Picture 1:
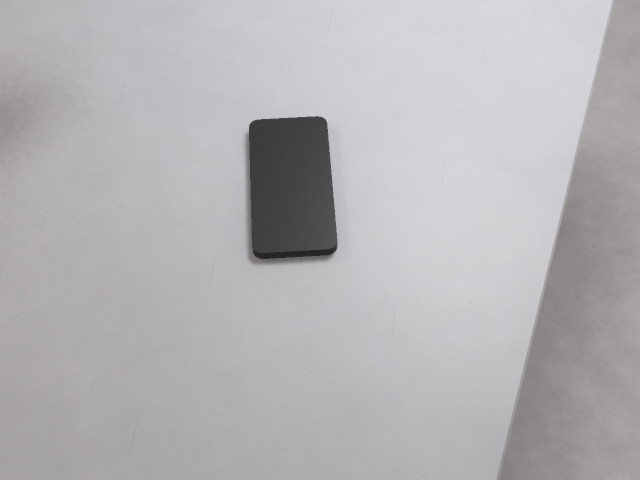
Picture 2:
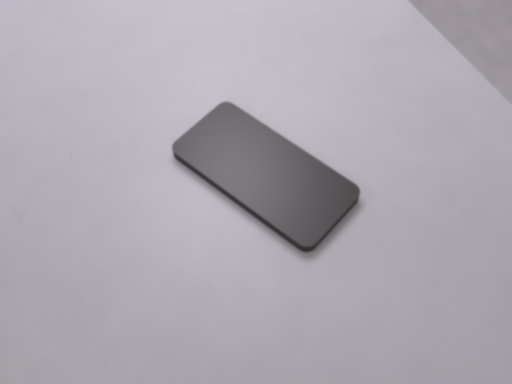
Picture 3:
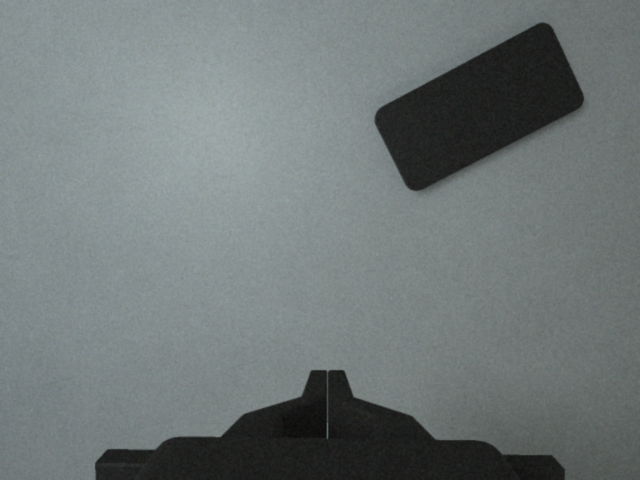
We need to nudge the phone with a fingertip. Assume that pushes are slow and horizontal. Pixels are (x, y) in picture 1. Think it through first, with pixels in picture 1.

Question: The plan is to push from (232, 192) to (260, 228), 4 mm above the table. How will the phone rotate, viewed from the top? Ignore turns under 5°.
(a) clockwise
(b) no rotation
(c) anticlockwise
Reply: Center of mass: (291, 184)
Looking along the push, its line passes 47 mm right of the center of mass.
Pushing on the right turns it counterclockwise.
Answer: c
